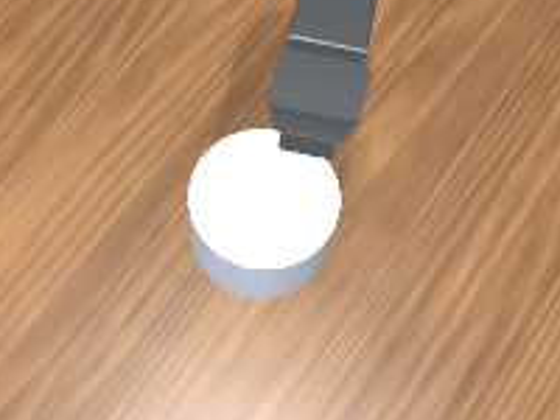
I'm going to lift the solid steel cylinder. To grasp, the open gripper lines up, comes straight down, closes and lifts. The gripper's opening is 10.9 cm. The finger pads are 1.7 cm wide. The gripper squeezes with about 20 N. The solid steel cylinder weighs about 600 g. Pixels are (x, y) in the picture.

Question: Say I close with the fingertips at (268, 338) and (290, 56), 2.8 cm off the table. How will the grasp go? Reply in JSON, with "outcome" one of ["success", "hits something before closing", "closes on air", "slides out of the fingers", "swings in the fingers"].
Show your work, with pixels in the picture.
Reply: Way in: clear.
The fingers overlap it by 0.7 cm from their tips.
Width at the pads: 5.2 cm
Once gripped, the pads press on it head-on.
Weight: about 600 g
Center of mass: (261, 215), 0.5 cm horizontally from the middle of where it's gripped
The pads can hold that.
Answer: {"outcome": "success"}
